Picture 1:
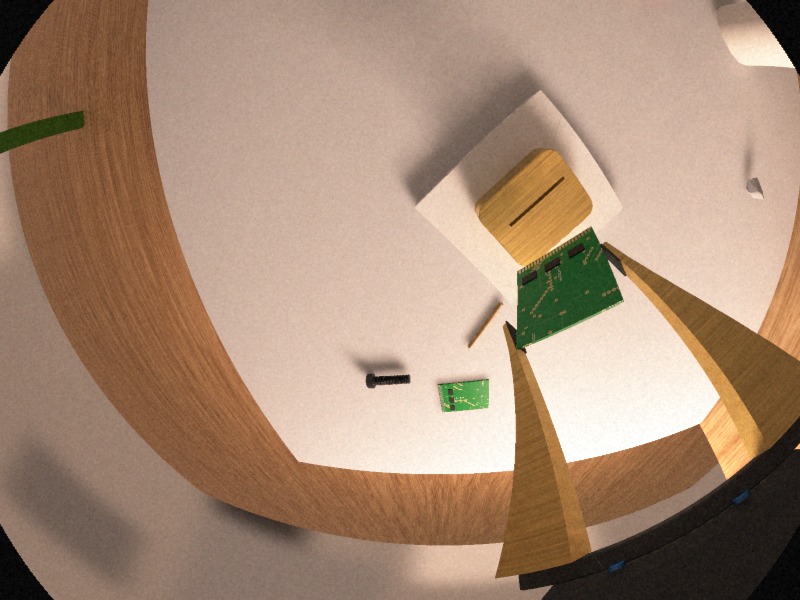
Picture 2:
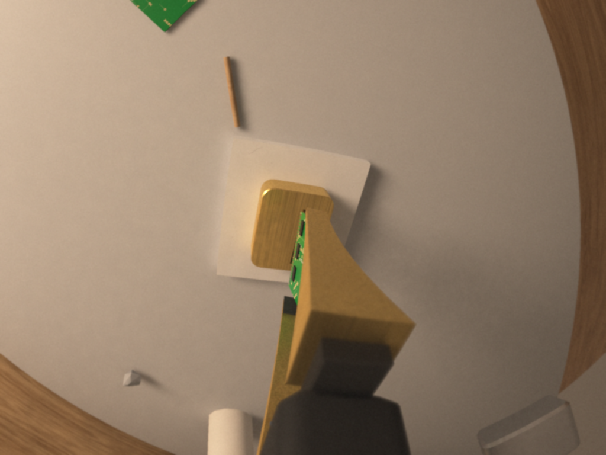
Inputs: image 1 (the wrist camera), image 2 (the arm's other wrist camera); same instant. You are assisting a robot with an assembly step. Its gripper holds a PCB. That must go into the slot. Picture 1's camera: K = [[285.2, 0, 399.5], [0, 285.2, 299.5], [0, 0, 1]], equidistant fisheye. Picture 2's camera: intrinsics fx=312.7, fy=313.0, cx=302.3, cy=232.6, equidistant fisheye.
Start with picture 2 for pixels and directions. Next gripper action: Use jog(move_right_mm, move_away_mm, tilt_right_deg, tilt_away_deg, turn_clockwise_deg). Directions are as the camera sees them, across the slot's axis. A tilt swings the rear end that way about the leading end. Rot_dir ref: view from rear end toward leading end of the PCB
jog(3.2, 17.5, -7, 16, 0)
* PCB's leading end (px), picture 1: (553, 250)
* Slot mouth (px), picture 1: (537, 201)
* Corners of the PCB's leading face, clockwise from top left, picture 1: (517, 270), (590, 226), (591, 228), (519, 272)
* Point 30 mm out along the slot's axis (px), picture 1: (555, 212)
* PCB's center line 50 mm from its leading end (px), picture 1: (567, 320)
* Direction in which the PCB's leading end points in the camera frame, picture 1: [0.30, -0.67, 0.68]
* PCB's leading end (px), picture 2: (295, 249)
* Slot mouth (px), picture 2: (297, 237)
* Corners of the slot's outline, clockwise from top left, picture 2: (303, 209), (306, 209), (292, 263), (289, 263)
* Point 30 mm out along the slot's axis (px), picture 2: (303, 259)
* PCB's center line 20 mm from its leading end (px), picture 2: (301, 258)
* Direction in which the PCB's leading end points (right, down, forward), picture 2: [-0.20, -0.21, 0.96]
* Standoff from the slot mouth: 4.17 cm
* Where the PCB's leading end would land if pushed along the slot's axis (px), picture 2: (288, 219)
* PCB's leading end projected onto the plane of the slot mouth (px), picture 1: (530, 227)
